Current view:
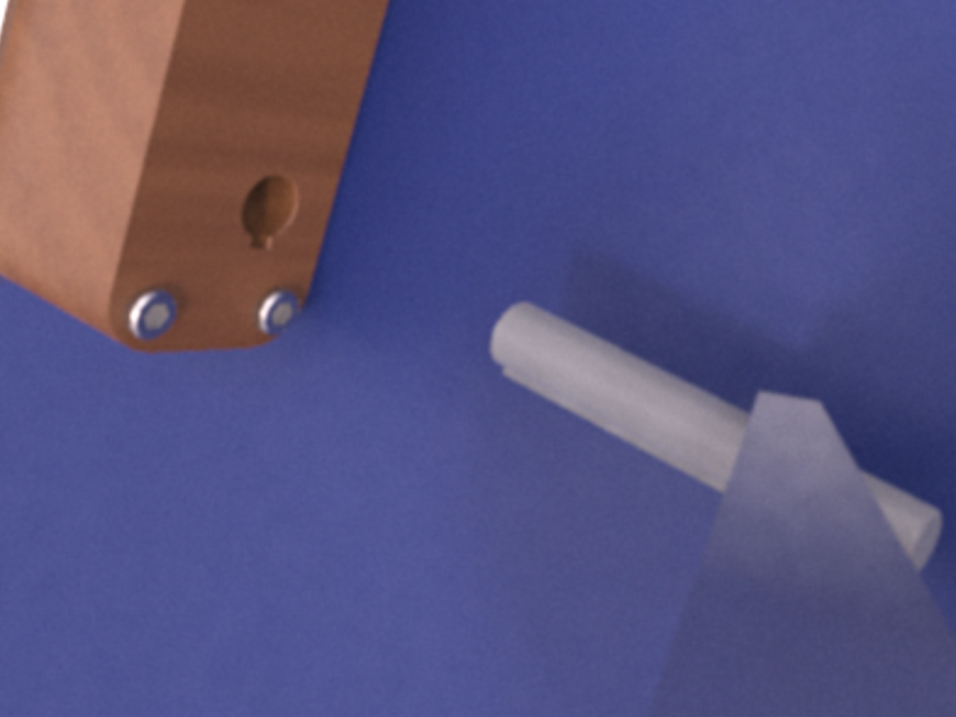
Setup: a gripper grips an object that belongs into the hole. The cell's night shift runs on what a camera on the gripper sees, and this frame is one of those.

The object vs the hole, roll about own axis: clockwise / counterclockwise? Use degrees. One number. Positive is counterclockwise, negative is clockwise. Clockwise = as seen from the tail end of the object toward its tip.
16
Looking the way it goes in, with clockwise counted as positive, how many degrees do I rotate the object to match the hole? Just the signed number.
+16
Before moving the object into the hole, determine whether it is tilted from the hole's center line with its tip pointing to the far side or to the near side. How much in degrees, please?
Near side, 1°
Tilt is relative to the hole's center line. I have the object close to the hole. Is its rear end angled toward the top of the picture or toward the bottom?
Bottom
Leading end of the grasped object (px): (511, 331)
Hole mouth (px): (270, 207)
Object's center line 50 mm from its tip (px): (889, 528)
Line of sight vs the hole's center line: 46°
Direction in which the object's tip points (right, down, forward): [-0.83, -0.38, 0.42]
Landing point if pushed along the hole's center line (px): (264, 213)
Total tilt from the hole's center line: 2°
